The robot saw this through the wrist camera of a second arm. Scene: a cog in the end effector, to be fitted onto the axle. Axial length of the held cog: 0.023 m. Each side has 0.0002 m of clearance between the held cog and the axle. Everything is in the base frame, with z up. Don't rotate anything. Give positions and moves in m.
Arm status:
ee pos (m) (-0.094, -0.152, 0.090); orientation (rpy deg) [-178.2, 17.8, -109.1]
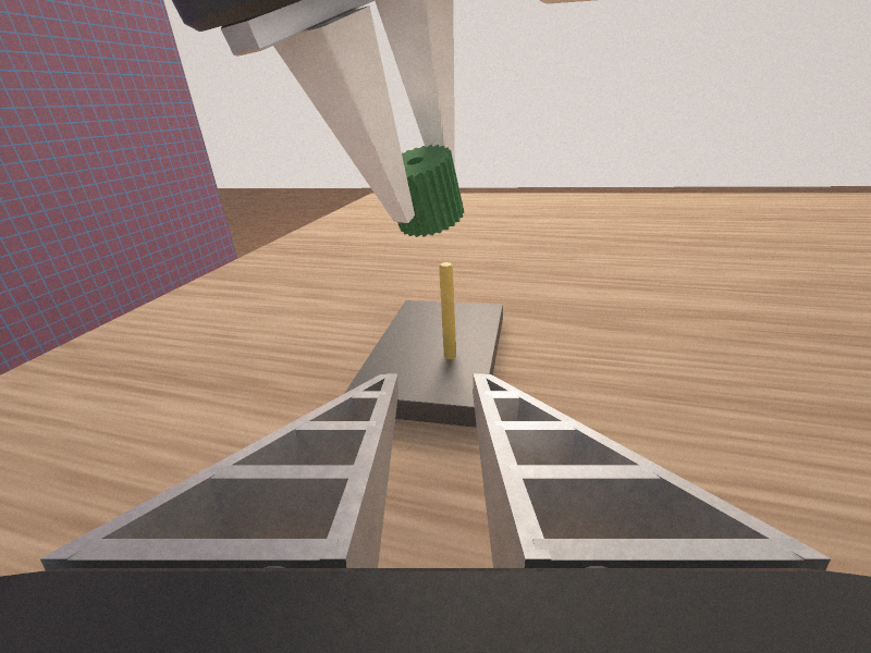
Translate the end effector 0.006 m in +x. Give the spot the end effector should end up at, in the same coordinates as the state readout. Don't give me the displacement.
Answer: (-0.088, -0.152, 0.090)
